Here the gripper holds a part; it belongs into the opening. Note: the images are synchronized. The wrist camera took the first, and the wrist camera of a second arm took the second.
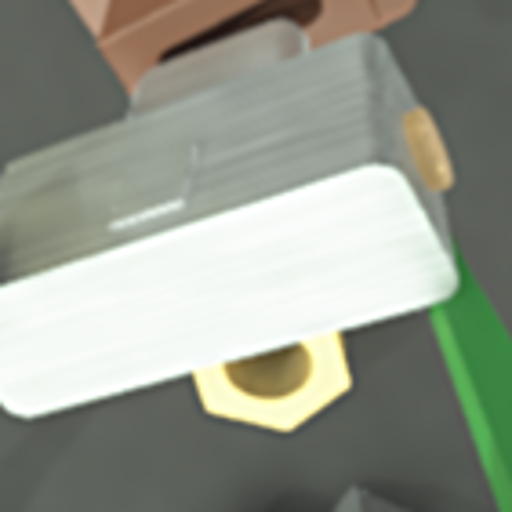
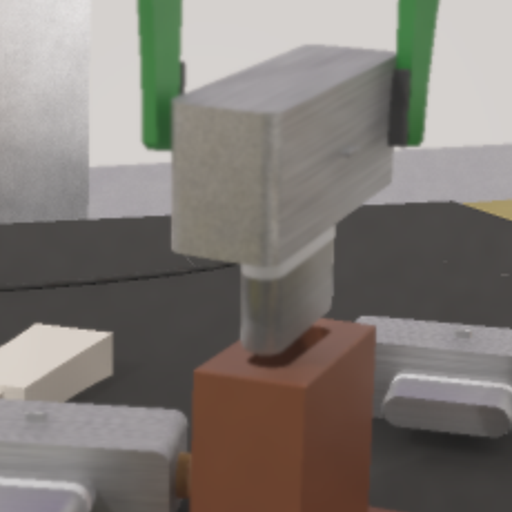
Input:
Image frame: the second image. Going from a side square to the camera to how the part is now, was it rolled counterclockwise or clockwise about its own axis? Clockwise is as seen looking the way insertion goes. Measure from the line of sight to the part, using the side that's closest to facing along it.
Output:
clockwise

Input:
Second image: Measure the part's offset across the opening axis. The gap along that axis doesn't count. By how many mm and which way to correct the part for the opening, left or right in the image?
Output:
0.6 mm right

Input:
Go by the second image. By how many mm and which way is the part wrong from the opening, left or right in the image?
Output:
0.6 mm left

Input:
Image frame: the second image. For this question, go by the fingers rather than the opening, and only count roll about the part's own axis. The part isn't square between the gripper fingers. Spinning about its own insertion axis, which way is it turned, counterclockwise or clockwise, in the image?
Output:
counterclockwise

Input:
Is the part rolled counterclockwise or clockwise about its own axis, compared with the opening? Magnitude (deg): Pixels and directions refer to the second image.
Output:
clockwise, 3.1°

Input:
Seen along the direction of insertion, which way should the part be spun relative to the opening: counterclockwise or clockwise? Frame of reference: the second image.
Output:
It should be spun counterclockwise.

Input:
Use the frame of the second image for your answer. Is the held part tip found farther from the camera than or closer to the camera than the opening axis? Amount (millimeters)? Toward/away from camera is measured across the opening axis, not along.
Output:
closer, 3.5 mm

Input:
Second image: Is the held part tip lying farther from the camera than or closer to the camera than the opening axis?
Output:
closer

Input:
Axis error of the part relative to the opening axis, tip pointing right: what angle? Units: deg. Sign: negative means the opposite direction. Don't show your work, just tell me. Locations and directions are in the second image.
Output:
+0.6

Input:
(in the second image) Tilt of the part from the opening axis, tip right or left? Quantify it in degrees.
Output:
right, 0.6°

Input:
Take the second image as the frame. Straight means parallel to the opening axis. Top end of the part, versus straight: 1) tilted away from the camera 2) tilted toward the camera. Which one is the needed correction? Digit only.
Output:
1
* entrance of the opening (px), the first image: (238, 36)
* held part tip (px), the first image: (221, 63)
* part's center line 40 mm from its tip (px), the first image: (191, 261)
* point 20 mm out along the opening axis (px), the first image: (239, 106)
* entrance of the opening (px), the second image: (290, 345)
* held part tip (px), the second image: (287, 326)
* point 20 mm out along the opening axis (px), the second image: (294, 238)
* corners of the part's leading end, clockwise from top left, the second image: (236, 350), (299, 299), (334, 305), (275, 357)
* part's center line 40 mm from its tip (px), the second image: (293, 108)
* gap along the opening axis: 4.5 mm
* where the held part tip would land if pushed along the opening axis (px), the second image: (287, 350)
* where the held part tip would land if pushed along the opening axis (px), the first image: (221, 48)

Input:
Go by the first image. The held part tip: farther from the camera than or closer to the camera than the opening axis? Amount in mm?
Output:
farther, 2.3 mm
